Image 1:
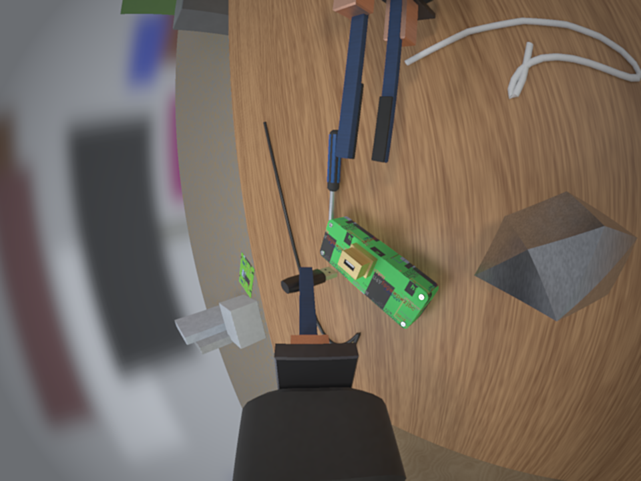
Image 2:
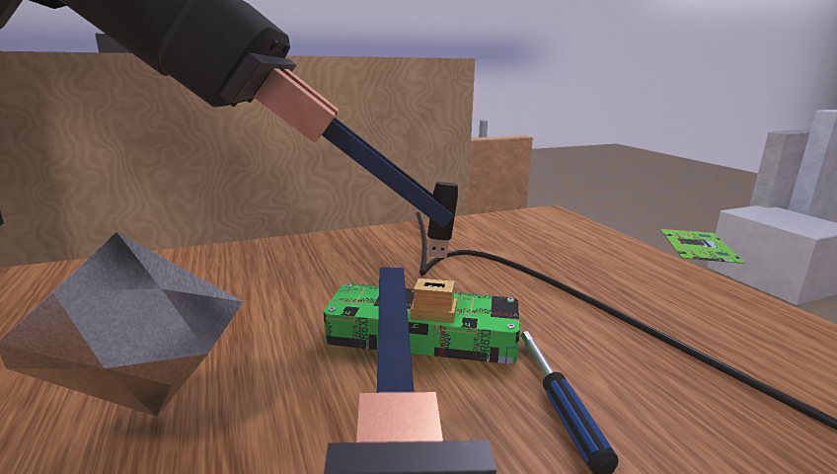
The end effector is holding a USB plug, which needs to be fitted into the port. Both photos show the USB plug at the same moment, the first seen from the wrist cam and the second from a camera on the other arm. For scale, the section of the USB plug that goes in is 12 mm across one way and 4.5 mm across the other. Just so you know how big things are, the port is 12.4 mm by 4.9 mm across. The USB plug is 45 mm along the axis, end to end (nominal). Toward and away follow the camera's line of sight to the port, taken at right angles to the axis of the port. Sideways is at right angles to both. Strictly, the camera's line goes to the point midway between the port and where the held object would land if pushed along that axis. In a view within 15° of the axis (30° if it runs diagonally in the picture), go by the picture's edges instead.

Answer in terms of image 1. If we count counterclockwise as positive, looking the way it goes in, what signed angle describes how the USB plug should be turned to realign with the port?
-15°
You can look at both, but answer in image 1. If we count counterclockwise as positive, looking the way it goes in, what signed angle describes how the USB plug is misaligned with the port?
15°
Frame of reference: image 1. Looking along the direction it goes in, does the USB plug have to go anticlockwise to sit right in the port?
No
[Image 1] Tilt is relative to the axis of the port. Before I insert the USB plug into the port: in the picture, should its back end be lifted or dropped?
Dropped
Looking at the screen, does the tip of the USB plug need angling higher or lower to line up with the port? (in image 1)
Higher
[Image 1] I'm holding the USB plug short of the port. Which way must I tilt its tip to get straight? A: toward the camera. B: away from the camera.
B
